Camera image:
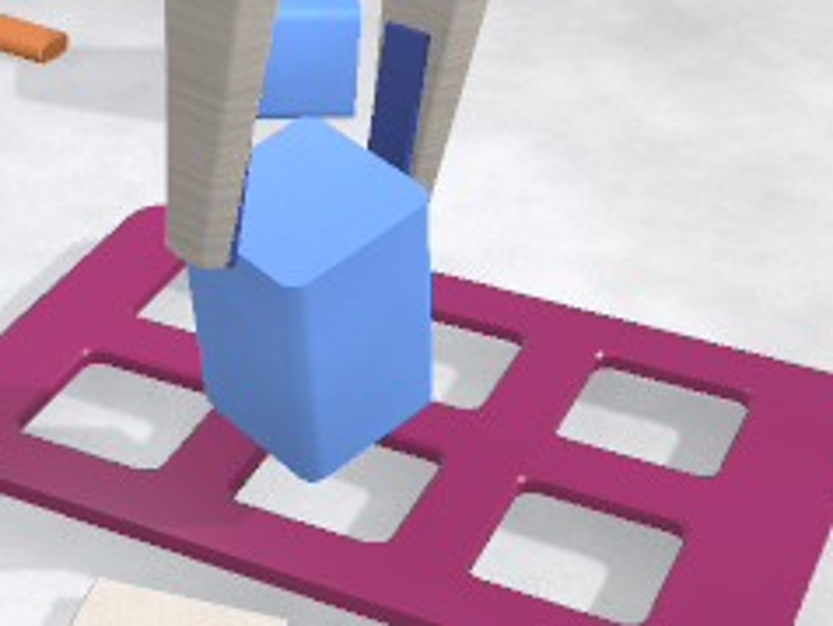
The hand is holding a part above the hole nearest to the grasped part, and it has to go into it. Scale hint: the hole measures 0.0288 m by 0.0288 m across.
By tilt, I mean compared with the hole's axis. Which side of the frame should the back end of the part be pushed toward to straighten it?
Right
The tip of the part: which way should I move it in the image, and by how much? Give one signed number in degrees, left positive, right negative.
5°
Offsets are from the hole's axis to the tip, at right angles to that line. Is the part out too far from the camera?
Yes
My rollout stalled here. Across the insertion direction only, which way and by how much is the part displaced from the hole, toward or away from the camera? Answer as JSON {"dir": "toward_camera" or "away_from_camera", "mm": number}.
{"dir": "away_from_camera", "mm": 1.8}
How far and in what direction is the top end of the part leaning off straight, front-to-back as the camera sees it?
13° toward the camera
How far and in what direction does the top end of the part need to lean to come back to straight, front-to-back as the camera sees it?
13° away from the camera
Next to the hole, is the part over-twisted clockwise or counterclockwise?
clockwise
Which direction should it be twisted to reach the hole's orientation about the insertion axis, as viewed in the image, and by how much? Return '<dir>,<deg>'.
counterclockwise,24
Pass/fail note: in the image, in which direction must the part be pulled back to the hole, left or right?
Right
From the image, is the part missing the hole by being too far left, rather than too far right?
Yes
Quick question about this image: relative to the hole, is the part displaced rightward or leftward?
It's displaced leftward.
